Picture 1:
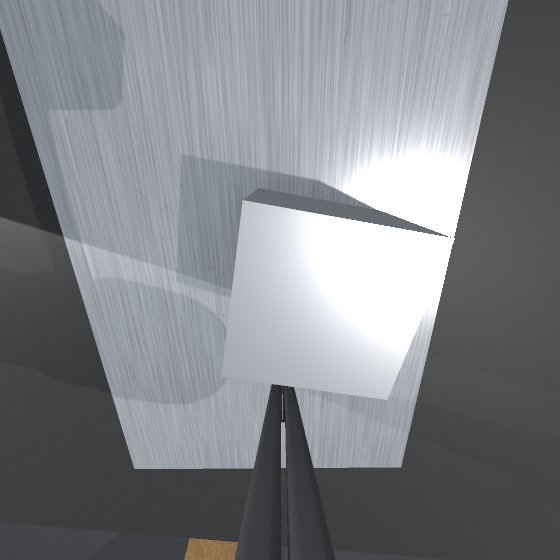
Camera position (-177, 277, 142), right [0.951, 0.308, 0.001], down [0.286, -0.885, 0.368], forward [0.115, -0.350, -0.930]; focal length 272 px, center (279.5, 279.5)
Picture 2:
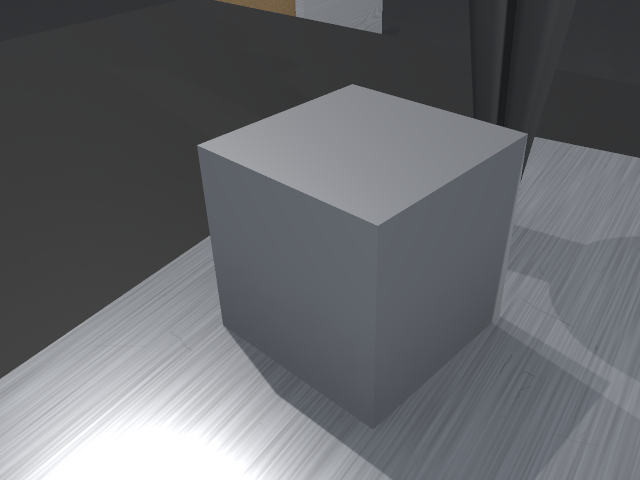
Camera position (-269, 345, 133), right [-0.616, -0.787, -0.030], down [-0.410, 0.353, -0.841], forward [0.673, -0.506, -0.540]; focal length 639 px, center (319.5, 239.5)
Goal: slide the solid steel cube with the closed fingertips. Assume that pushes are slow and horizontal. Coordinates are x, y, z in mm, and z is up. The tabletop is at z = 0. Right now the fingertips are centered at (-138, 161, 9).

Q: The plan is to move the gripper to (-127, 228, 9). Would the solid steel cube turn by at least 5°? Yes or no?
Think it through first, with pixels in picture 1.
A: The push goes from (282, 384) to (339, 296).
In picture 1, it goes mostly up.
The center of mass is at (314, 279). Projected to the push's height, it's at (309, 263).
The push's line passes right of the center of mass.
Pushing up, right of the center of mass, turns it counterclockwise.
Answer: Yes
